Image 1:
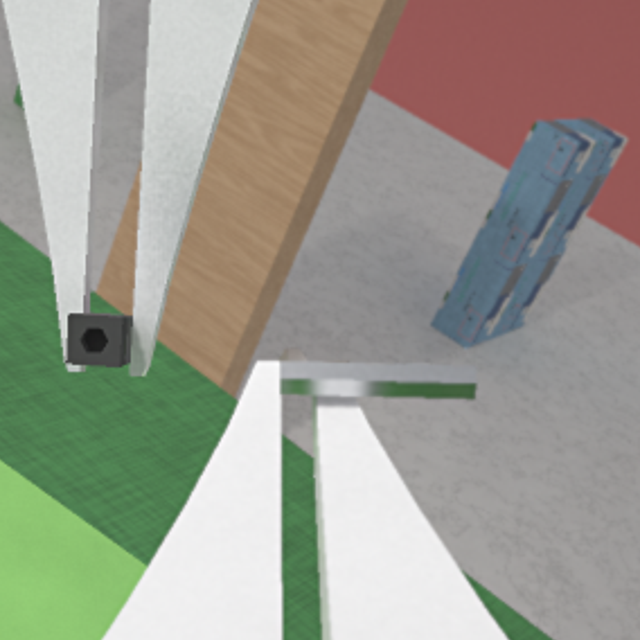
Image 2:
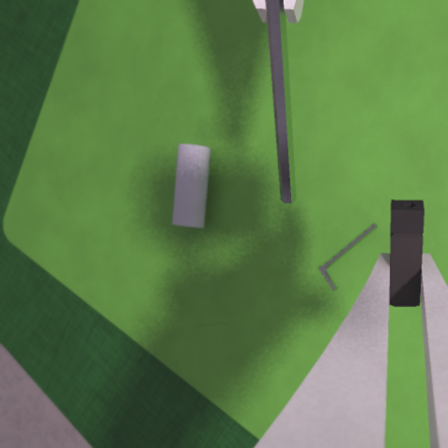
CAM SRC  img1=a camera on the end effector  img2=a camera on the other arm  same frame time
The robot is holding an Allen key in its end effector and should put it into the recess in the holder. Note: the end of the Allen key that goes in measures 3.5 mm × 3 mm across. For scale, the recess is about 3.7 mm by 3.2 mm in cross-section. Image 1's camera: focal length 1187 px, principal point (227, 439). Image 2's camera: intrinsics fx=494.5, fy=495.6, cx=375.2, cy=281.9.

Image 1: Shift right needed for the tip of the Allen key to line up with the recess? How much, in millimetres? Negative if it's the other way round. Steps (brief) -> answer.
Tip at (292, 359), recess at (94, 340)
Gap along the axis ≈ 0.2 mm
Pushed straight in, it lands at (292, 359)
Its miss has a component of 197.9 px right
Scale that way ≈ 7.75 px/mm
Offset = 197.9 / 7.75 = 25.5 mm
Answer: -25.5
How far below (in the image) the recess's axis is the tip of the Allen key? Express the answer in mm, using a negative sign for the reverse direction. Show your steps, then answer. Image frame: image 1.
Tip at (292, 359), recess at (94, 340)
Gap along the axis ≈ 0.2 mm
Pushed straight in, it lands at (292, 359)
Its miss has a component of 18.9 px down in the image
Scale that way ≈ 7.77 px/mm
Offset = 18.9 / 7.77 = 2.4 mm
Answer: 2.4
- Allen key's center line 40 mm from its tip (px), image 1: (297, 375)
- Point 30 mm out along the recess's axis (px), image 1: (55, 348)
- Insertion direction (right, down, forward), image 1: [0.02, -0.11, 0.99]
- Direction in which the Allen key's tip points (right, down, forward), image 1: [0.04, -0.10, 0.99]
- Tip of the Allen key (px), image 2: (288, 201)
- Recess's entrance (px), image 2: (407, 204)
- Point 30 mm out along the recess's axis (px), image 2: (412, 49)
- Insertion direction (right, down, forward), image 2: [0.00, 0.88, 0.47]
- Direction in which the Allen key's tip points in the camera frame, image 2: [-0.02, 0.88, 0.48]
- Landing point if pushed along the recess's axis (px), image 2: (288, 202)
